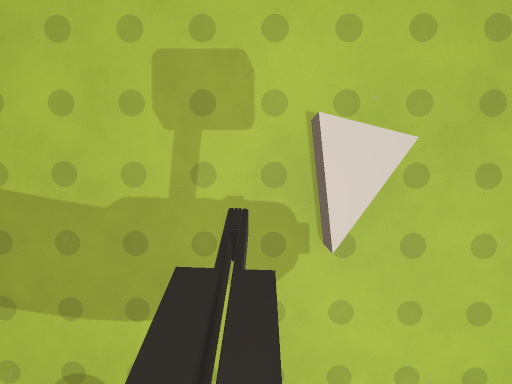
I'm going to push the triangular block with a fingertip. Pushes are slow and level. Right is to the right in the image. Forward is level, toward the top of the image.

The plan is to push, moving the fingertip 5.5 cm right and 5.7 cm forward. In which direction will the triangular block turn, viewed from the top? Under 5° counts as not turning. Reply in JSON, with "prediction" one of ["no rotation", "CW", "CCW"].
{"prediction": "CW"}
